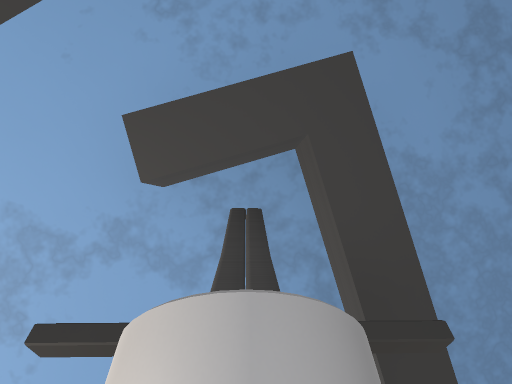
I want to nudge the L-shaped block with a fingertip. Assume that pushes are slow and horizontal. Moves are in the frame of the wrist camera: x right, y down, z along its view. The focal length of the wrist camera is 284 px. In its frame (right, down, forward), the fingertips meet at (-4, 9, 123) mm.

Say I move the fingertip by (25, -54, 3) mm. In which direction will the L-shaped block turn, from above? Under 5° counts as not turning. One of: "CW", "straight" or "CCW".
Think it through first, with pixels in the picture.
The push goes from (246, 212) to (301, 91).
In the picture, it goes mostly up.
The center of mass is at (312, 194).
The push's line passes left of the center of mass.
Pushing up, left of the center of mass, turns it clockwise.
Answer: CW

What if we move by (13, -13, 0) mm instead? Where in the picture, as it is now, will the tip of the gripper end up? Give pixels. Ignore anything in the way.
(275, 182)

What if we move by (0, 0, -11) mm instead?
(245, 214)
